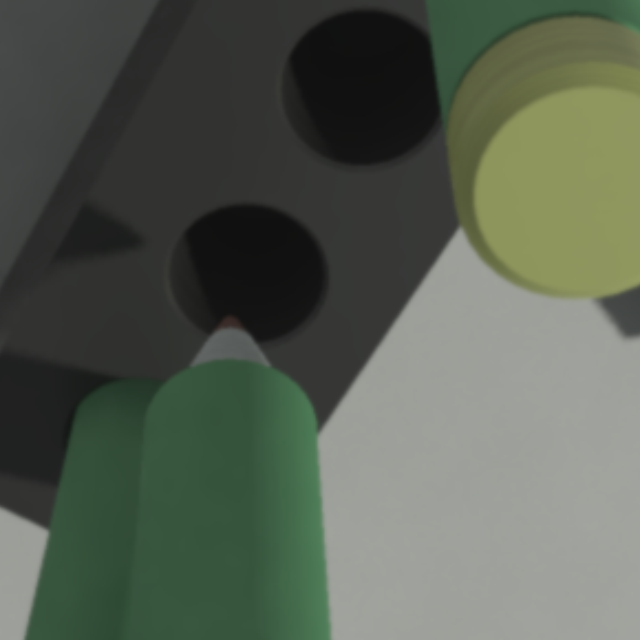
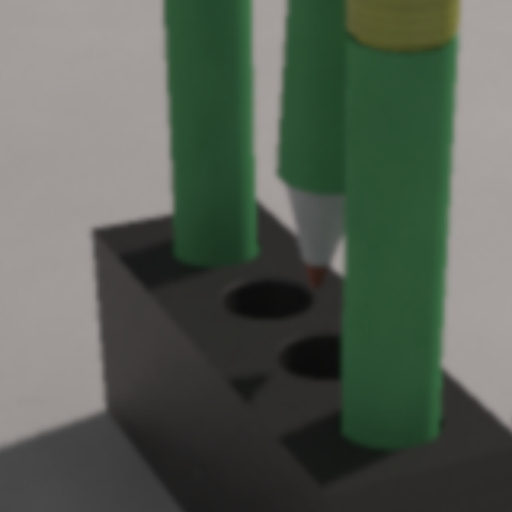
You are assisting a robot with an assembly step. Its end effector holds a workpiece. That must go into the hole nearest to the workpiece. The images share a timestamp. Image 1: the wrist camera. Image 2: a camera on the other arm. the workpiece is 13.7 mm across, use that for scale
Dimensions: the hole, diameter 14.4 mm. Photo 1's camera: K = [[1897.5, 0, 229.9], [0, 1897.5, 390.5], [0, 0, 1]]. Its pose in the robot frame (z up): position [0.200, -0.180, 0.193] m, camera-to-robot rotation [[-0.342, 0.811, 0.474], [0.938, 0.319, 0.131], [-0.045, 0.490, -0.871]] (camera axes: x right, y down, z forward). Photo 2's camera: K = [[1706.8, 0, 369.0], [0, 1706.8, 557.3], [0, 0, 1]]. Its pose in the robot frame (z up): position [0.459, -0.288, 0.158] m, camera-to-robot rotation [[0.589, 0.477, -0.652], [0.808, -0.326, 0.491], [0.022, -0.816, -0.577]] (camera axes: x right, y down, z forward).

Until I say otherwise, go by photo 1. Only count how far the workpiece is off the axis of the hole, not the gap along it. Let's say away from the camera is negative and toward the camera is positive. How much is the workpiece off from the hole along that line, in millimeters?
+1.0 mm
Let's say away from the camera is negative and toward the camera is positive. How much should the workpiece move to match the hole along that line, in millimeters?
-1.0 mm
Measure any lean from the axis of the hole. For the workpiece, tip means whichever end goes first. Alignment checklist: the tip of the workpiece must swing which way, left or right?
right
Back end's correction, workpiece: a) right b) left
b
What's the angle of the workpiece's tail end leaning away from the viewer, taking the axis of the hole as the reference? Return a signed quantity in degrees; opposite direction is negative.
3
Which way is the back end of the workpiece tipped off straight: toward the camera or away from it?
The back end is tipped away from the camera.
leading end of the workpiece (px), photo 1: [230, 323]
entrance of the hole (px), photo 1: [246, 277]
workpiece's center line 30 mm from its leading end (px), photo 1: [230, 530]
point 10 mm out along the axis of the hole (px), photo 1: [241, 327]
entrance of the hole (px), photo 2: [325, 355]
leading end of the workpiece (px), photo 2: [315, 286]
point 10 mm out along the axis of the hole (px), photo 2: [325, 295]
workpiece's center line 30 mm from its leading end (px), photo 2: [331, 85]
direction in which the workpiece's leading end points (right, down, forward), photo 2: [-0.09, 0.82, 0.57]
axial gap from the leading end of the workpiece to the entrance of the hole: 11.4 mm
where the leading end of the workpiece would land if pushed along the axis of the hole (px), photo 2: [315, 356]
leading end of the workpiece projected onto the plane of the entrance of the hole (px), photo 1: [236, 266]
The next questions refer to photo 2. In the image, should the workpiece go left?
No
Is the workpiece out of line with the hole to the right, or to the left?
left
